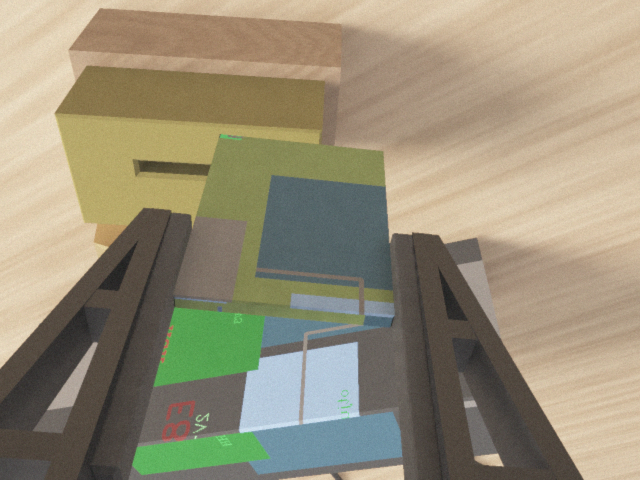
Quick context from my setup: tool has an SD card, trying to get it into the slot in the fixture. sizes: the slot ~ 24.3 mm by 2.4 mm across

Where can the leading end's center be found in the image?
[301, 147]
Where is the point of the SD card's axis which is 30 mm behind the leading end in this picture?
[285, 299]
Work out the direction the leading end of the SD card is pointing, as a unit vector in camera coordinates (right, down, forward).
[0.04, -0.67, 0.74]
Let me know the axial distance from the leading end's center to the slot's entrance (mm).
8.3 mm
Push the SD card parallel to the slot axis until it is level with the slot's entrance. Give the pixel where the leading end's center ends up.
[304, 118]
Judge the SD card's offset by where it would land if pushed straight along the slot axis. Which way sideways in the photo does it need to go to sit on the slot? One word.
left
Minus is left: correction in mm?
-13.4 mm
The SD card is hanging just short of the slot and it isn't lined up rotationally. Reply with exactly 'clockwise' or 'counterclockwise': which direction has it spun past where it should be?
clockwise
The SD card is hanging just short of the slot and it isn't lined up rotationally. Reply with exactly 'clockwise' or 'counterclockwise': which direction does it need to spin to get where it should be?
counterclockwise
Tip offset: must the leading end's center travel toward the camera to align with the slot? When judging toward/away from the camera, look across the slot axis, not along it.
No
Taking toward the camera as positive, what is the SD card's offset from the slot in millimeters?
14.4 mm
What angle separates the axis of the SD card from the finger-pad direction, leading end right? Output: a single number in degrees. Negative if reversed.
1
